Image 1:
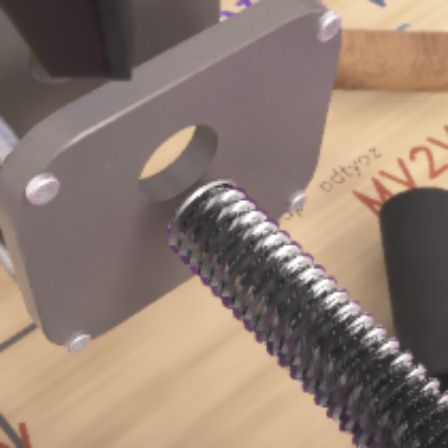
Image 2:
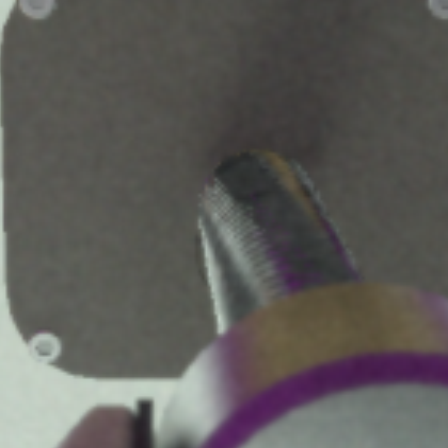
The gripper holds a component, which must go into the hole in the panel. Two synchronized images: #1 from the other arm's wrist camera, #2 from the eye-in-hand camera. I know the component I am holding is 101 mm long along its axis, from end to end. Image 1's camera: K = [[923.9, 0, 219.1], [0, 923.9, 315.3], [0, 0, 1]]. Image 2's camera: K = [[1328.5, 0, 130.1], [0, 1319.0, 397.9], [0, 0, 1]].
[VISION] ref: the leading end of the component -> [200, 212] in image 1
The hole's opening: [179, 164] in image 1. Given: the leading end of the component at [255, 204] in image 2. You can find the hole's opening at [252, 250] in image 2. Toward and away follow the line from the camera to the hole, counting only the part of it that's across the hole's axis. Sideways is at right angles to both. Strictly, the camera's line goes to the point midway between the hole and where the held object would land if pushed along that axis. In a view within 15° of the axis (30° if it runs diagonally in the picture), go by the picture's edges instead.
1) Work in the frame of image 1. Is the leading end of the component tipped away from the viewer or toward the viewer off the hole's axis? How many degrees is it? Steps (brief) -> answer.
If it were straight, the component would be seen about 63° from end-on
It's seen about 60° from end-on
Its rear end leans 63 - 60 = 3° toward the viewer, so its leading end points away from the viewer
So: Away, 3°
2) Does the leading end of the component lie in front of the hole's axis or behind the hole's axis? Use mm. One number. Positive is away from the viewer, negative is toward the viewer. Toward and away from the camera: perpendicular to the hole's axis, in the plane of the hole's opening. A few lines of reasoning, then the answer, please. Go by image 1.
Image 1: leading end at [200, 212], hole at [179, 164]
Image 2: leading end at [255, 204], hole at [252, 250]
Let g be the gap along the axis, d the offset away from image 1's camera, and s the offset to the right in image 1
s ≈ -2.8 mm
In image 1 it looks 8.4 mm out along the axis: 0.87 g + 0.5 d + 0.01 s = 8.4
In image 2 it looks -5.6 mm out along the axis: 0.23 g - 0.97 d + 0.01 s = -5.6
Solving: g = 5.6 mm, d = 7.1 mm
So: 7.1
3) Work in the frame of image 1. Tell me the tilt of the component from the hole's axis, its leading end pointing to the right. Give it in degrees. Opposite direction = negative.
-2
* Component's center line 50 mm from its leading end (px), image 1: [407, 424]
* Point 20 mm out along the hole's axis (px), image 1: [255, 246]
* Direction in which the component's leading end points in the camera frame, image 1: [-0.62, -0.67, 0.42]
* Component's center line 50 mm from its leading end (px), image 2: [298, 324]
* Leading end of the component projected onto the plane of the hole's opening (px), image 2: [252, 197]
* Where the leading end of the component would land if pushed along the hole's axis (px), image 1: [180, 191]
